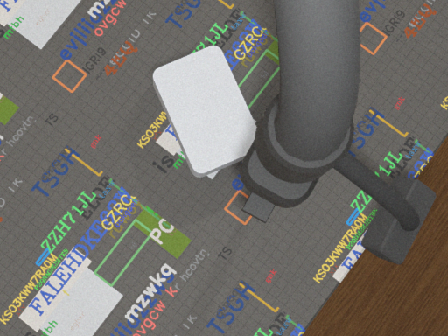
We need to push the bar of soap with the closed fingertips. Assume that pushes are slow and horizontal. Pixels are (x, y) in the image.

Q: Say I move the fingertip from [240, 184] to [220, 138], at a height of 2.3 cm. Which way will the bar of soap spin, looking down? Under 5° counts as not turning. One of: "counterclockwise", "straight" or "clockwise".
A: straight
